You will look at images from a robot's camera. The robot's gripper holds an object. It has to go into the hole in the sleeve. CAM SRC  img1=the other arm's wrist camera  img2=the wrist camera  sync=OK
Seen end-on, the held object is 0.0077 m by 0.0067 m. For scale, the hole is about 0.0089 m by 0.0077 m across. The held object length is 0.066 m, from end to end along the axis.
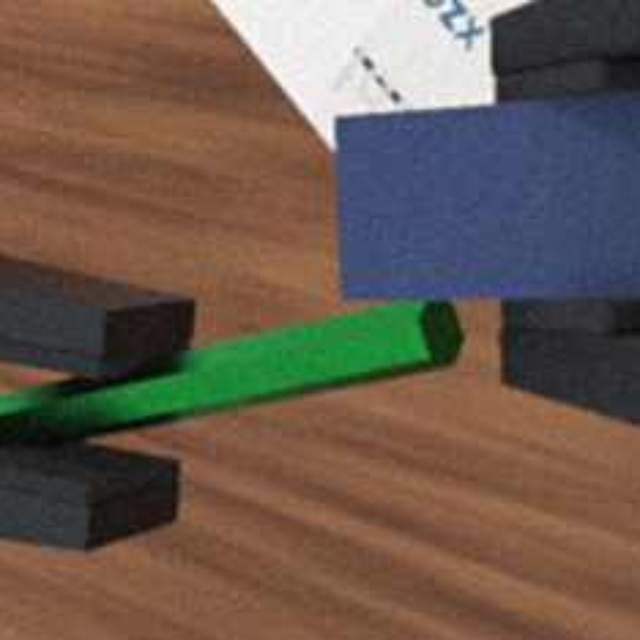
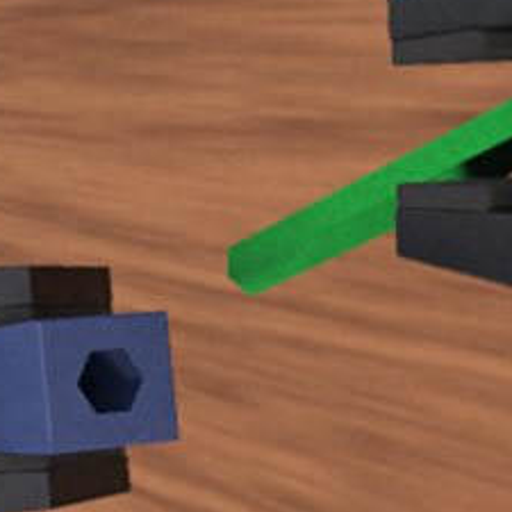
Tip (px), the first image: x=441, y=330
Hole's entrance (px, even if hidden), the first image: x=382, y=206
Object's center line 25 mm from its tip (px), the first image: x=253, y=370
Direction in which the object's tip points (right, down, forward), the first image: [0.67, -0.19, -0.72]
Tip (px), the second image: x=250, y=267
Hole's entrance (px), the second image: x=110, y=381
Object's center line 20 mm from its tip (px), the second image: x=349, y=217
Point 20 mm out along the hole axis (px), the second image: x=181, y=376
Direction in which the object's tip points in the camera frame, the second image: [-0.45, 0.30, 0.84]
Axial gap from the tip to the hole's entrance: 3.9 mm
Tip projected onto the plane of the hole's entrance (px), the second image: x=235, y=269
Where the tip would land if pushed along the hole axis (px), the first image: x=478, y=330

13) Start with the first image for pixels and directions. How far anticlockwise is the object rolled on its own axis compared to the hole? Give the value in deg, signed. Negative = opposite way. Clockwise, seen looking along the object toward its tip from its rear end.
19

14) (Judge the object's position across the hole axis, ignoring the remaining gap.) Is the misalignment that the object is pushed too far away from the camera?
Yes

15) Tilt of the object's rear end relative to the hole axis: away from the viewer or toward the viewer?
Away

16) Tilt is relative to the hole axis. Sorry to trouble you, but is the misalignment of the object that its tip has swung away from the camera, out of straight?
No

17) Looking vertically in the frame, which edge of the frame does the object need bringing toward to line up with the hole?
The top edge

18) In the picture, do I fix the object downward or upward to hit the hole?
Fix it upward in the picture.
